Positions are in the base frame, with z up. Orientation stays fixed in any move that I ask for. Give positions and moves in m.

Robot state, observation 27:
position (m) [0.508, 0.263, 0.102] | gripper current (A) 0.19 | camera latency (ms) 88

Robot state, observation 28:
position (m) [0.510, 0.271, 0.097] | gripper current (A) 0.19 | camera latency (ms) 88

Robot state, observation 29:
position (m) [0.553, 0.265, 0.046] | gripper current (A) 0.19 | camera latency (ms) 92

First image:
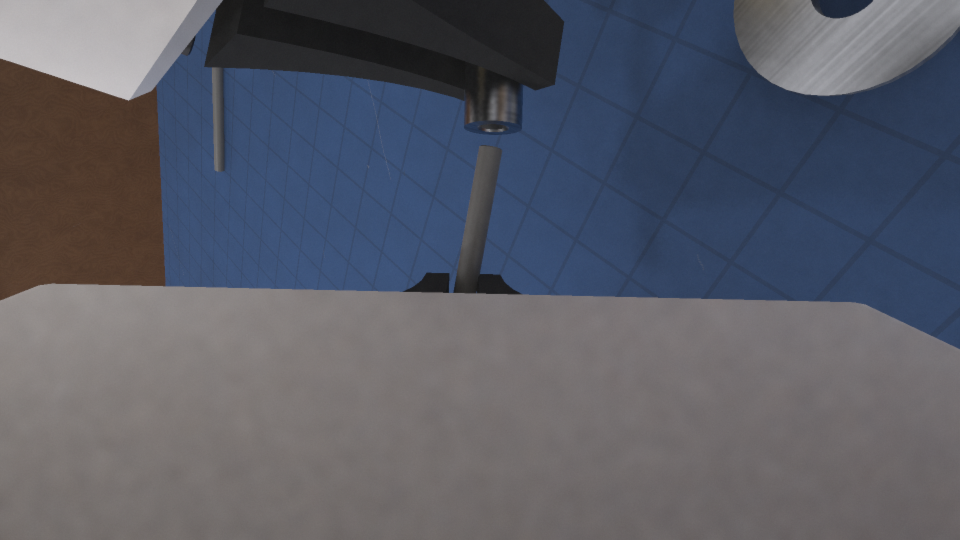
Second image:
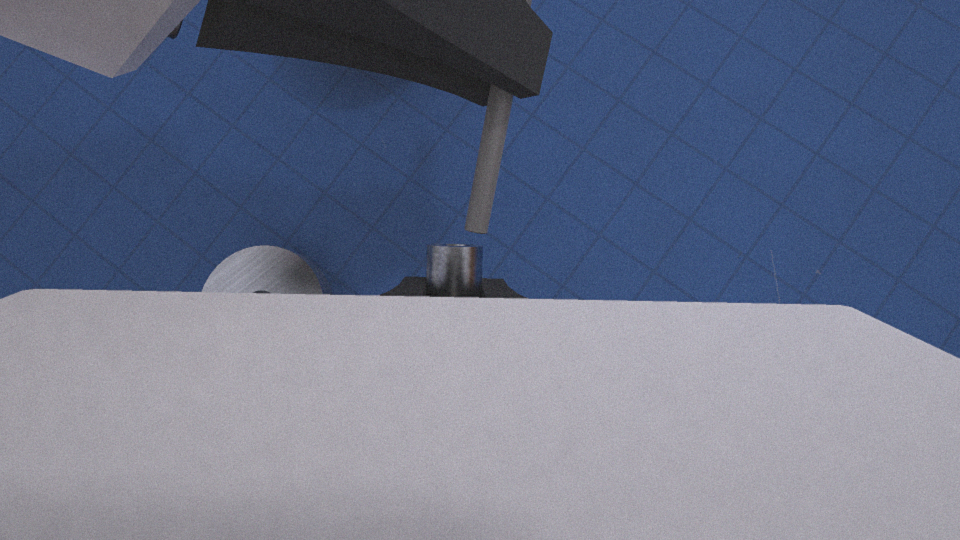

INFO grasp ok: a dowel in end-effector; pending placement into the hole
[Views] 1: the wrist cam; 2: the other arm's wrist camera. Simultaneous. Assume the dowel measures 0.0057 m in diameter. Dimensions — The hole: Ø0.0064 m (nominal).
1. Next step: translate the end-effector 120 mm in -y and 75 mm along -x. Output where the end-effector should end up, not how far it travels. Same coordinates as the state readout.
[0.478, 0.145, 0.046]

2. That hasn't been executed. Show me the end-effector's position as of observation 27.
[0.508, 0.263, 0.102]

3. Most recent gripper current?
0.19 A
